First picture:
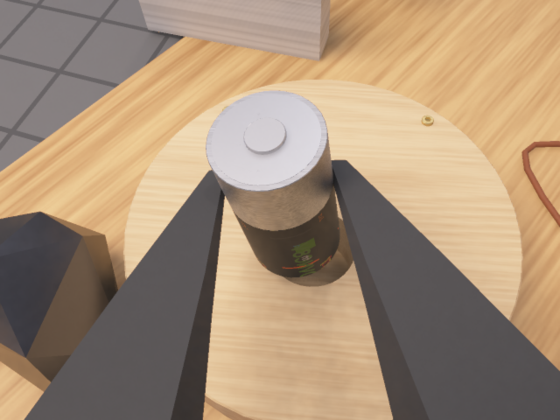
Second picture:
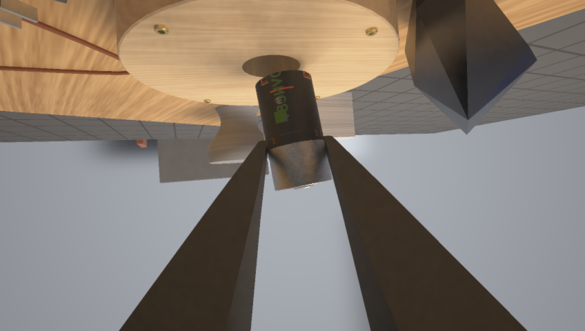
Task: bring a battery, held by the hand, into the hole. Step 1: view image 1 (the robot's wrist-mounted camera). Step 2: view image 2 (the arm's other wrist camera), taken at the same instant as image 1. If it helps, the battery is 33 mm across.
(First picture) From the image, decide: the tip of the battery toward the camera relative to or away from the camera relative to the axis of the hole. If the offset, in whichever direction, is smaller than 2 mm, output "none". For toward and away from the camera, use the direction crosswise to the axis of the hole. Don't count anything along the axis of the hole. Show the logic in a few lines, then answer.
The first picture: tip at [295, 236], hole at [311, 246]
The second picture: tip at [283, 82], hole at [271, 67]
Let g be the gap along the axis, d the offset away from the first picture's camera, and s the offset to the right in the first picture
s ≈ -6.2 mm
In the first picture it looks 3.5 mm out along the axis: 0.45 g + 0.89 d + 0.03 s = 3.5
In the second picture it looks 8.4 mm out along the axis: 0.93 g + 0.36 d - 0.01 s = 8.4
Solving: g = 9.2 mm, d = -0.5 mm
Answer: none
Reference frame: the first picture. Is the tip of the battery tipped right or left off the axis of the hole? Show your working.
Tip at [295, 236]
50 mm back along its center line: [272, 160]
If it were straight, that would be at [292, 153]
The difference has a component of 20.3 px left
At about 3.51 px/mm, that's 20.3 / 3.51 = 5.8 mm
Its tail end leans asin(5.8 / 50) = 7° that way, so its tip points right
Answer: Right
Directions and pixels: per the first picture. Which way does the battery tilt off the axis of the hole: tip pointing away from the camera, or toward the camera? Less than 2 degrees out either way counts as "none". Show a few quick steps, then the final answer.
Tip at [295, 236]
50 mm back along its center line: [272, 160]
If it were straight, that would be at [292, 153]
The difference has a component of 6.1 px toward the camera
At about 2.82 px/mm, that's 6.1 / 2.82 = 2.2 mm
Its tail end leans asin(2.2 / 50) = 3° that way, so its tip points away from the camera
Answer: Away
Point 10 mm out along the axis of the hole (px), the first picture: [312, 233]
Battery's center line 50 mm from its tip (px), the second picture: [299, 166]
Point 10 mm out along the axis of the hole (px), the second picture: [272, 84]
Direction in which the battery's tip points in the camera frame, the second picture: [-0.19, -0.98, 0.06]
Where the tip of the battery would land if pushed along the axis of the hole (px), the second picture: [282, 66]
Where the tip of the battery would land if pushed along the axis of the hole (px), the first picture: [295, 247]
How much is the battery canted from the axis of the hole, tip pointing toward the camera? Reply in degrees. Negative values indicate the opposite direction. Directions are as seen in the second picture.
-2
